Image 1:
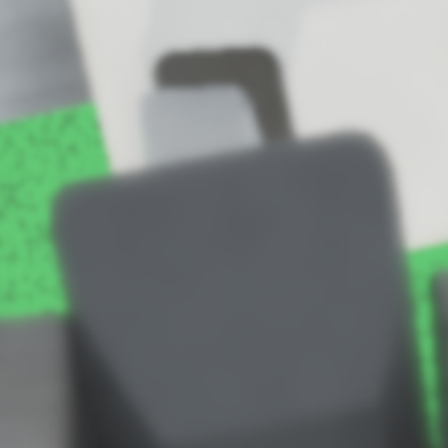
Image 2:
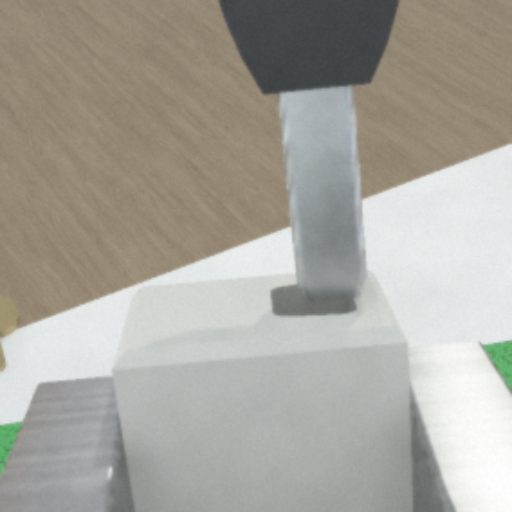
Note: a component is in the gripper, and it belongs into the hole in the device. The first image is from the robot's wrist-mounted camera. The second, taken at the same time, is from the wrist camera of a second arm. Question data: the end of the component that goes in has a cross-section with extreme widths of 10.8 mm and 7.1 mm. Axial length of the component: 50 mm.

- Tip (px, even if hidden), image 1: (200, 149)
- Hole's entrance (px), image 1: (230, 129)
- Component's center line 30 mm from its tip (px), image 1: (248, 355)
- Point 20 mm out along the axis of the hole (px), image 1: (252, 235)
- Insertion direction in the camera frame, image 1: [-0.09, -0.43, 0.90]
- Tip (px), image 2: (331, 290)
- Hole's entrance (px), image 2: (311, 298)
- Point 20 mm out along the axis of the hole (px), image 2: (297, 99)
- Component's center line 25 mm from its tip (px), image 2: (309, 37)
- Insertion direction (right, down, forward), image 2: [0.07, 0.90, 0.42]
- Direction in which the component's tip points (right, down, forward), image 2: [0.10, 0.93, 0.36]
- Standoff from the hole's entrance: 0 mm
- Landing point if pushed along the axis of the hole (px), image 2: (331, 294)
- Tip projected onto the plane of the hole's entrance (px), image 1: (199, 147)
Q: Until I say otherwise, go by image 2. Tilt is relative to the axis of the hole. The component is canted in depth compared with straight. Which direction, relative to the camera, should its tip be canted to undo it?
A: Away from the camera
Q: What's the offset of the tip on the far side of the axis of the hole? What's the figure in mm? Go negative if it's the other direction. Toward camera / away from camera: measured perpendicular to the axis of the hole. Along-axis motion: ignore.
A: 1
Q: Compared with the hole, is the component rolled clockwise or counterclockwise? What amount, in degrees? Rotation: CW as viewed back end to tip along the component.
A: Clockwise, 2°
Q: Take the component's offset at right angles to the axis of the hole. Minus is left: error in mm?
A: 2 mm
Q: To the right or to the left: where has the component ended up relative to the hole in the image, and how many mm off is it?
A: To the right, 2 mm
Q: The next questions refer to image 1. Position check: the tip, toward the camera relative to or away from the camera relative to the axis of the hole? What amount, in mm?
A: Away, 1 mm
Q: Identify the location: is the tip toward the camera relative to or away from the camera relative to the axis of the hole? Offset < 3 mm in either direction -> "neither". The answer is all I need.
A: neither
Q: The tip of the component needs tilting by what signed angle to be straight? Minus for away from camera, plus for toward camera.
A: -4°
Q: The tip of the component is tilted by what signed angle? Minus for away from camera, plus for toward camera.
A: +4°
